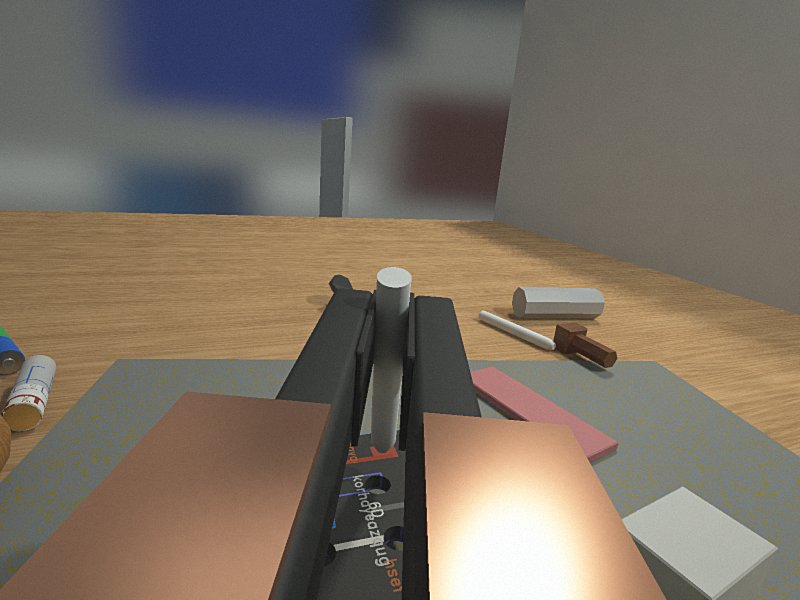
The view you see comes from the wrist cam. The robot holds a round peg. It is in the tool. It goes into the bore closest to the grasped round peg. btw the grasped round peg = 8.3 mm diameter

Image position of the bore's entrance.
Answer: x=377, y=484
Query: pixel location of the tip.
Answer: x=382, y=447
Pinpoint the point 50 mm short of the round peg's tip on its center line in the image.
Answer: x=390, y=339
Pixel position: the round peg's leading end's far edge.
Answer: x=382, y=441
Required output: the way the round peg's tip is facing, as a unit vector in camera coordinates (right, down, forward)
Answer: [-0.06, 0.78, 0.62]
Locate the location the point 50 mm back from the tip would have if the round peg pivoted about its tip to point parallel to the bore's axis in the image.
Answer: x=394, y=307
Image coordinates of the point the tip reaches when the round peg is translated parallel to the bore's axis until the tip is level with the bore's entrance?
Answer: x=380, y=472
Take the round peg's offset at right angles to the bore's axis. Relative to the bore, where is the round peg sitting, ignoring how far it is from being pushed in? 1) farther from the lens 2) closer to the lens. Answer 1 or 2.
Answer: 1
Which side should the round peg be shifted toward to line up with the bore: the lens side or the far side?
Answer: the lens side
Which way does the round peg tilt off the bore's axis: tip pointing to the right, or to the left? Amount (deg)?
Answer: Right, 0.5°
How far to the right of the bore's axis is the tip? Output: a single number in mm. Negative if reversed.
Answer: 0.6
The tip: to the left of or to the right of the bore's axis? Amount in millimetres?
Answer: Right, 0.6 mm
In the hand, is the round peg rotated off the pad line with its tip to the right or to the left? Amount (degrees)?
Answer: Right, 0.2°
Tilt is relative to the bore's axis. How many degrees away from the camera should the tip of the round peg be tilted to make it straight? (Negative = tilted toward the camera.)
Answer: -20.1°
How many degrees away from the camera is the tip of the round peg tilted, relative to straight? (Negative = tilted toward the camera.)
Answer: 20.1°
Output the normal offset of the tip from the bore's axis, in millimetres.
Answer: 5.9 mm
